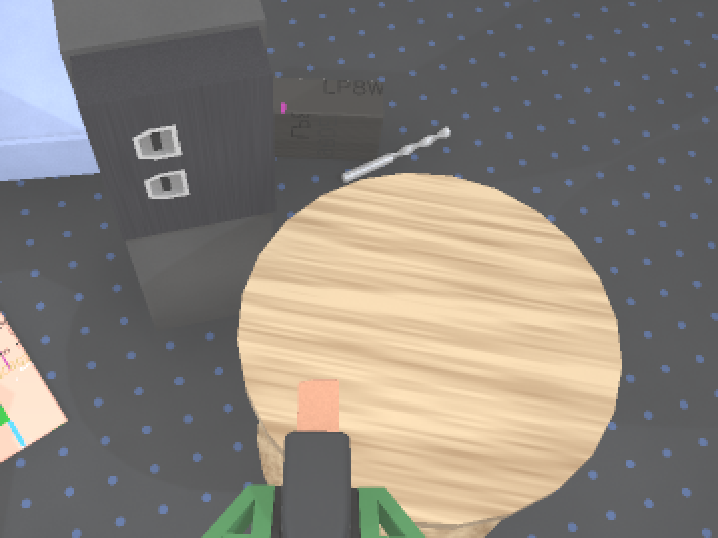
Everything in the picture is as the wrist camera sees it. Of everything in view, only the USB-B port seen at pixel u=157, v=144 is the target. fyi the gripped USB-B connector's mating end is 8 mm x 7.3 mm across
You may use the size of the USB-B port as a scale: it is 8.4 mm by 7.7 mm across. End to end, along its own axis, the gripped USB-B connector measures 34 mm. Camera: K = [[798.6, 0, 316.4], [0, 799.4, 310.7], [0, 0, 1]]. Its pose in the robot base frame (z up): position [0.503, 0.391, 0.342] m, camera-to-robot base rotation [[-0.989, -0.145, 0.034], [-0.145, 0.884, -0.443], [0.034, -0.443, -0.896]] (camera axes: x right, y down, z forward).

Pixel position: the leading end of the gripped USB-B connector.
[318, 390]

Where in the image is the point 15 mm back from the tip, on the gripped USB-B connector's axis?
[316, 464]

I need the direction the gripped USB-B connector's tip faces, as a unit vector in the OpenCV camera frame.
[0.02, -0.81, 0.58]

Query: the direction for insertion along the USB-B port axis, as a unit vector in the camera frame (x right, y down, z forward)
[-0.25, -0.87, 0.42]

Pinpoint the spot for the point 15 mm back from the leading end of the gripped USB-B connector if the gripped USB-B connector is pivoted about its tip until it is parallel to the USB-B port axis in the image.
[339, 467]

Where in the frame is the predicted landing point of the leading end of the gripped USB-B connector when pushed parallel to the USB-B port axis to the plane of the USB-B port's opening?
[239, 96]

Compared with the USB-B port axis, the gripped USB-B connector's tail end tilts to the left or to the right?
Left

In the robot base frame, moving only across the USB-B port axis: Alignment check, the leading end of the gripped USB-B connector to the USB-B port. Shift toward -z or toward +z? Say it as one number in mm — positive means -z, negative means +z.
11

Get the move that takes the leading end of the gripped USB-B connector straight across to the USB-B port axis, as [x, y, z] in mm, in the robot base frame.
[18.4, 7.7, -11.4]

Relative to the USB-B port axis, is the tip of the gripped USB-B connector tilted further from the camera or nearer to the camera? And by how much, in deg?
11° further

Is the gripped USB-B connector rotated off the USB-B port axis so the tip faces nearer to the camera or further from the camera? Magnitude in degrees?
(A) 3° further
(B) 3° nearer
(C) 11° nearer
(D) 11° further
D

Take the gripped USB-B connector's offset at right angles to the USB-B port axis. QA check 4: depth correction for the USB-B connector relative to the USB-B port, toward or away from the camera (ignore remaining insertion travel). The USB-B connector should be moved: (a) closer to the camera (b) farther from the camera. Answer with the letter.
b

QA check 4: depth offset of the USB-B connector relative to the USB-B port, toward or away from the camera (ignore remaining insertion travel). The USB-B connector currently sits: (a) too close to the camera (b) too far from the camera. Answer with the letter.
a

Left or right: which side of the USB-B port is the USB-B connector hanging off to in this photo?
right

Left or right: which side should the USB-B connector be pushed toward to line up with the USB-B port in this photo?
left

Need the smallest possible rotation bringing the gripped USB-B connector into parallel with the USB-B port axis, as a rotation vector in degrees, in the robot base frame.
[-9, -4, 15]

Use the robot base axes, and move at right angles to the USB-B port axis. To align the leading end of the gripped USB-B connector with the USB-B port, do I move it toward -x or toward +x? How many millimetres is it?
18 mm +x

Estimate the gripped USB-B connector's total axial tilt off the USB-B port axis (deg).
18
